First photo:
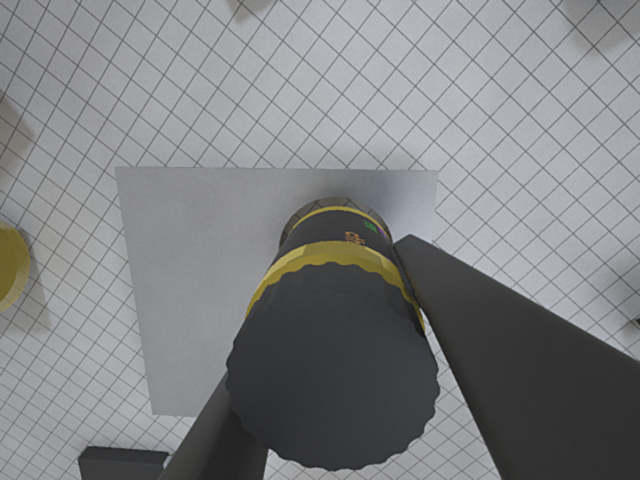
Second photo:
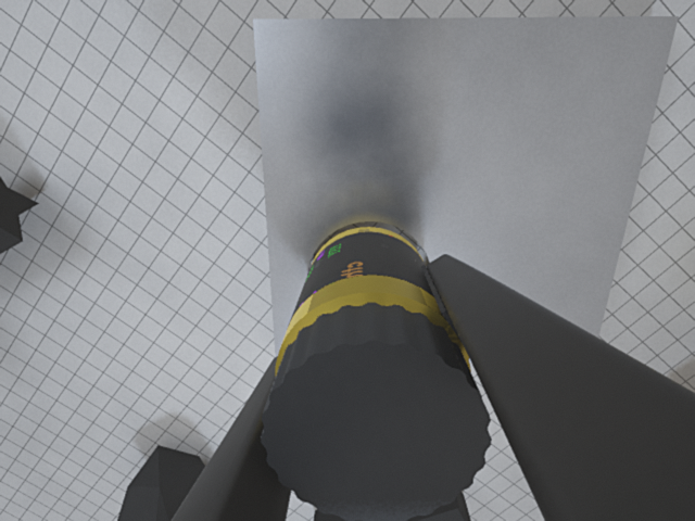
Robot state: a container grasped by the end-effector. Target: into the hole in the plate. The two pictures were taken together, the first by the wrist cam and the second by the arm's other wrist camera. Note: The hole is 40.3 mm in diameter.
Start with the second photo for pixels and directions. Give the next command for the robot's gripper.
It's lined up and straight, so push it straight in.
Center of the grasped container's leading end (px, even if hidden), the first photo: [337, 258]
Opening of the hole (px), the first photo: [335, 254]
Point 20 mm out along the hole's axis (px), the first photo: [334, 276]
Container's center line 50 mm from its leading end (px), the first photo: [332, 343]
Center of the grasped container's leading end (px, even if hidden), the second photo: [367, 282]
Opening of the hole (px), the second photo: [369, 282]
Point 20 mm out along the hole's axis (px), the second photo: [371, 311]
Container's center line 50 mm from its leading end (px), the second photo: [372, 387]
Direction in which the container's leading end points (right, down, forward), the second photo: [0.04, -0.31, 0.95]
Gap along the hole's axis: 2 mm
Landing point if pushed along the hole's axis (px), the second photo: [367, 280]
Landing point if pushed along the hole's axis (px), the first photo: [337, 256]
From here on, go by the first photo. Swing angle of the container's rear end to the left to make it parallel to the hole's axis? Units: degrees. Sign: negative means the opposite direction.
0
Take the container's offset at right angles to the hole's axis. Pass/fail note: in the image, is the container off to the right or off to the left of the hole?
Off to the right
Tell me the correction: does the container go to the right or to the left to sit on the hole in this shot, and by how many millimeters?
To the left, 1 millimeter
